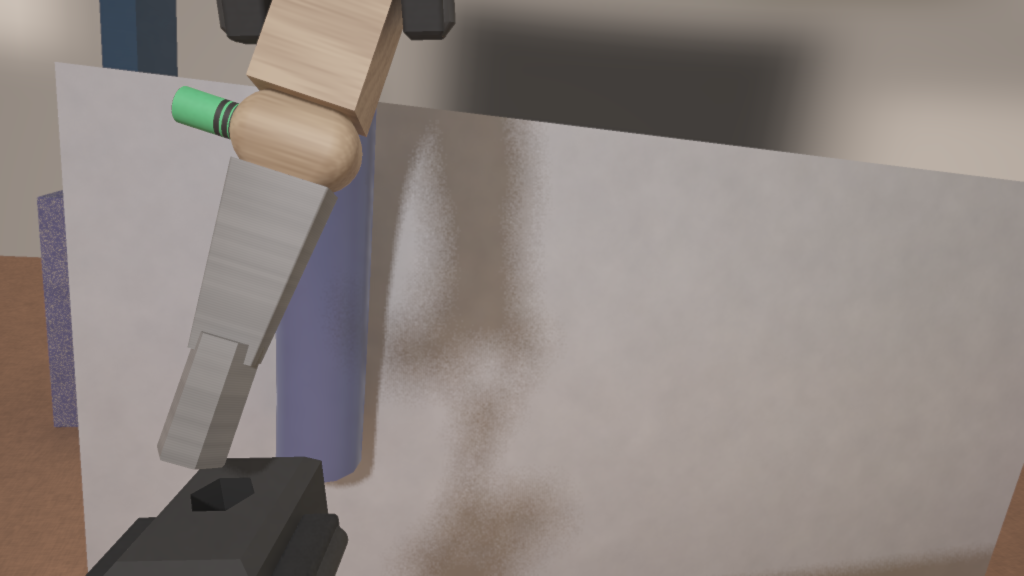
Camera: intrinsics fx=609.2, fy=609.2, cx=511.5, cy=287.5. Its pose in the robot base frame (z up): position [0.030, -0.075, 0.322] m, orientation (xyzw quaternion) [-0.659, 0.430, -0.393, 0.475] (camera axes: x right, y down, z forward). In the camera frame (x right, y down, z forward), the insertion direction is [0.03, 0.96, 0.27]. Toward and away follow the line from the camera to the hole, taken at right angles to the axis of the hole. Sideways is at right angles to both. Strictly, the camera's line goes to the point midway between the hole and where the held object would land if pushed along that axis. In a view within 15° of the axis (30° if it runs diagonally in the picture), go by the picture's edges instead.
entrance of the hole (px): (222, 493)
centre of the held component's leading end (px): (189, 458)
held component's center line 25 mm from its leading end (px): (243, 303)
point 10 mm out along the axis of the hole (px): (213, 440)
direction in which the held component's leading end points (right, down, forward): [-0.29, 0.95, -0.08]
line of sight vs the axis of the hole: 60 deg
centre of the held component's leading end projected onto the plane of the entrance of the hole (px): (201, 517)

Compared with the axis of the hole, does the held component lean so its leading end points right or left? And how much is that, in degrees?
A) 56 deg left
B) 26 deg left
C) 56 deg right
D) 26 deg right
B

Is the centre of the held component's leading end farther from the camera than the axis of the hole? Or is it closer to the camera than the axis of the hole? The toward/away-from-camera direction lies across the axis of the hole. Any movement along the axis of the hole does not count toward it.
closer

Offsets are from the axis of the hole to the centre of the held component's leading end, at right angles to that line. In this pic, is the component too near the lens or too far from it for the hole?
Too near

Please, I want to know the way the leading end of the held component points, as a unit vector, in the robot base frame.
[-0.35, 0.08, -0.93]

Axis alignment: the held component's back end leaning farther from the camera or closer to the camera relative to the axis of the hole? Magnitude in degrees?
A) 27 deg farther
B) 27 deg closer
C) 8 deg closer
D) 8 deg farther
D

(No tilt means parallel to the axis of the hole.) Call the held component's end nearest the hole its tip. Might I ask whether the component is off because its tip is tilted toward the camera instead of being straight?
Yes

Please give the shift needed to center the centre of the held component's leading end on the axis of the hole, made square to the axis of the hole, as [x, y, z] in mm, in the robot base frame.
[6.2, 1.7, 0.2]

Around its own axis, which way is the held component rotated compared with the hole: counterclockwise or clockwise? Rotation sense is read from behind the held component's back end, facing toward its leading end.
counterclockwise

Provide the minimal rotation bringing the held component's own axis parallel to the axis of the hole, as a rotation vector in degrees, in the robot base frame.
[-12, -25, 2]

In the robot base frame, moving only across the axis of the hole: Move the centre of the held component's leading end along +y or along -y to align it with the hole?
+y
